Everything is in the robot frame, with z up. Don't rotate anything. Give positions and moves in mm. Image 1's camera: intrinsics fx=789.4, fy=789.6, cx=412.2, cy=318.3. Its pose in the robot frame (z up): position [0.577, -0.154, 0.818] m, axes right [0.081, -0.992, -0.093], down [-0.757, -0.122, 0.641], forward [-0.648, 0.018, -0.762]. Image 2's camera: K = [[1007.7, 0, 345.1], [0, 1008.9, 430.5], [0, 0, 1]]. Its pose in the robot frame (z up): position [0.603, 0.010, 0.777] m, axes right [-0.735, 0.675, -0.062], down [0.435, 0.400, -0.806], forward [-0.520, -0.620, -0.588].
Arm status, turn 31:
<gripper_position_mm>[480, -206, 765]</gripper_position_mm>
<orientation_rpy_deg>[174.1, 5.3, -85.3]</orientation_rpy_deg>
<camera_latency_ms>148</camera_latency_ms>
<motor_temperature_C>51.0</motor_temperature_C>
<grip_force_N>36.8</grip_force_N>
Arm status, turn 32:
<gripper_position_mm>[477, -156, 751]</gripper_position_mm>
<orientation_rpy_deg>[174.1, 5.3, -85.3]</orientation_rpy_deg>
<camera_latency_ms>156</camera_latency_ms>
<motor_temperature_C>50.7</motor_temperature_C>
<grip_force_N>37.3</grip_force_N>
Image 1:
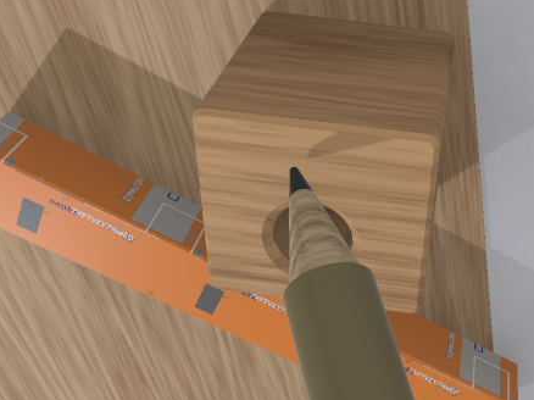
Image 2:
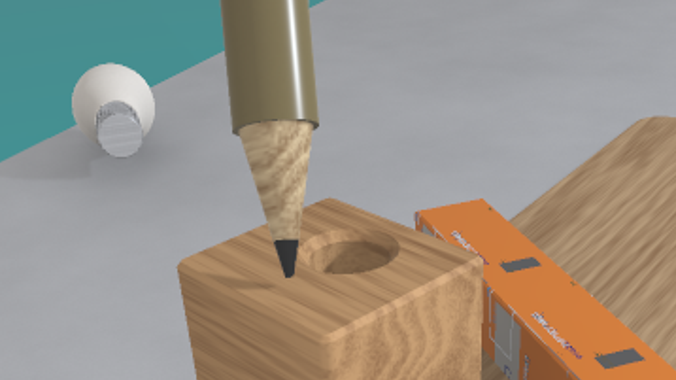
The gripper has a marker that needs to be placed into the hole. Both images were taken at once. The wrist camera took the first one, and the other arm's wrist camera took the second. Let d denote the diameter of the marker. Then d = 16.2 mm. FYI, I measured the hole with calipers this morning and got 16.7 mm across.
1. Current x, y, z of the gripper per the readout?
[477, -156, 751]
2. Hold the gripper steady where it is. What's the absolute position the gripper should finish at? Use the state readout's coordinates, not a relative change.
[477, -156, 751]
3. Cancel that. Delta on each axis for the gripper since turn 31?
[-3, 50, -14]
